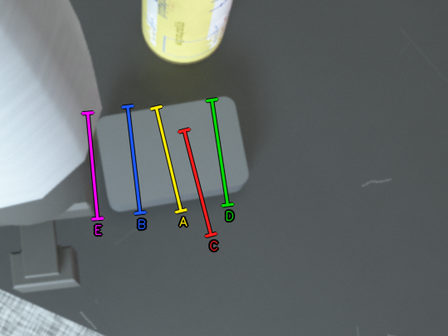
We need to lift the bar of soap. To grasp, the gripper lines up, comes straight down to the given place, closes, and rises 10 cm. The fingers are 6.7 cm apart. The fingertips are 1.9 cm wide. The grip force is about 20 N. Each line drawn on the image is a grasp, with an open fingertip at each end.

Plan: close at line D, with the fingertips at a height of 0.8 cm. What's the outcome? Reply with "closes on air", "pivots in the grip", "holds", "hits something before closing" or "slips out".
holds
